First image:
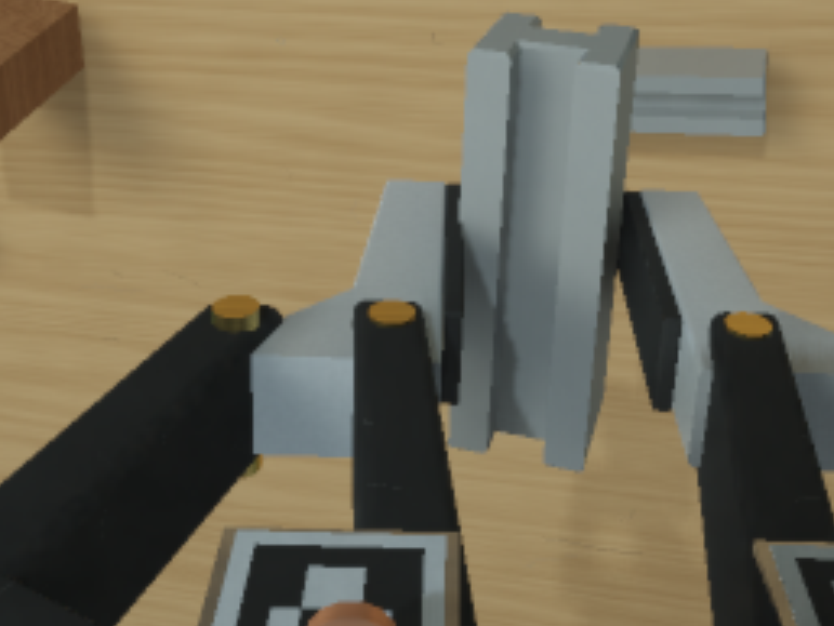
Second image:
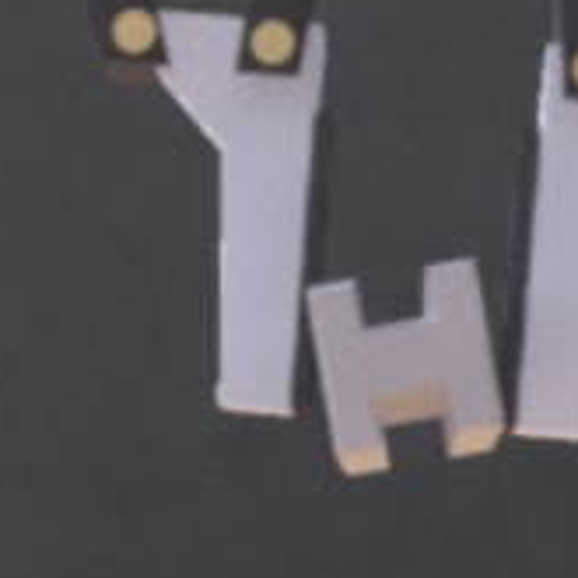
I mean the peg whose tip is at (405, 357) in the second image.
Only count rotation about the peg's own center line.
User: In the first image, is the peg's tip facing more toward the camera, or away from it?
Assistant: Away

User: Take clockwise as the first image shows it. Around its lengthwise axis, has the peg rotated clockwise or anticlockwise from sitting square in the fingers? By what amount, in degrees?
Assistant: Clockwise, 15°
